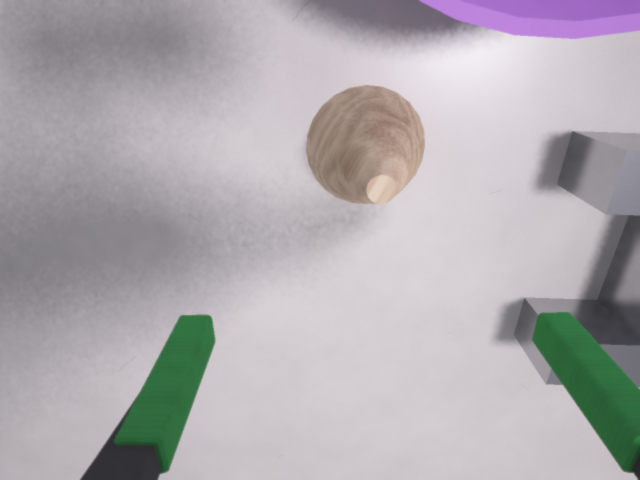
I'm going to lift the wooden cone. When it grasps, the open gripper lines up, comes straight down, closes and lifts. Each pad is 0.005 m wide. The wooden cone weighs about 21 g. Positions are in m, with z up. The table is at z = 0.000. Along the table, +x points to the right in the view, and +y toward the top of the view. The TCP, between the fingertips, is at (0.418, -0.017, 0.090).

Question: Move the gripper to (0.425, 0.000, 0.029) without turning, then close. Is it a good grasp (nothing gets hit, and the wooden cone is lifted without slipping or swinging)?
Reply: Yes.

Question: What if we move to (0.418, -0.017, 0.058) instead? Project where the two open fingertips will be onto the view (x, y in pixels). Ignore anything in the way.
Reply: (241, 259) and (482, 257)

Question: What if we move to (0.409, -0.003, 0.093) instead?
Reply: (156, 280) and (511, 277)

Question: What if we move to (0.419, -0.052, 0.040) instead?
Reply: (258, 322) and (451, 320)

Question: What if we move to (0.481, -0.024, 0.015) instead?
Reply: (425, 224) and (607, 222)

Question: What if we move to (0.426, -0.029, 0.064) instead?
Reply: (266, 305) and (510, 303)

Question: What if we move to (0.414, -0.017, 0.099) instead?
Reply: (182, 359) and (536, 357)
